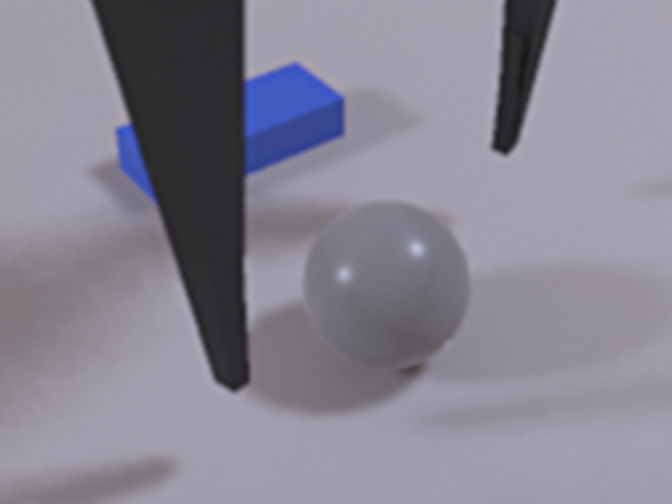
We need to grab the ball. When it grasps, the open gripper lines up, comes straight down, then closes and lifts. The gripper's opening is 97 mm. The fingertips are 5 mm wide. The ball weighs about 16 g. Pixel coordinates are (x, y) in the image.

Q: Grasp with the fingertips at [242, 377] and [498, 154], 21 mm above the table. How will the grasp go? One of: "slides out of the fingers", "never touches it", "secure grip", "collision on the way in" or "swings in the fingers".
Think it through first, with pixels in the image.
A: Way in: clear.
The fingers overlap it by 16 mm from their tips.
Width at the pads: 35 mm
Once gripped, the pads press on it about 15° from head-on.
Weight: about 16 g
Center of mass: [386, 284], 5 mm horizontally from the middle of where it's gripped
The pads can hold that.
Answer: secure grip
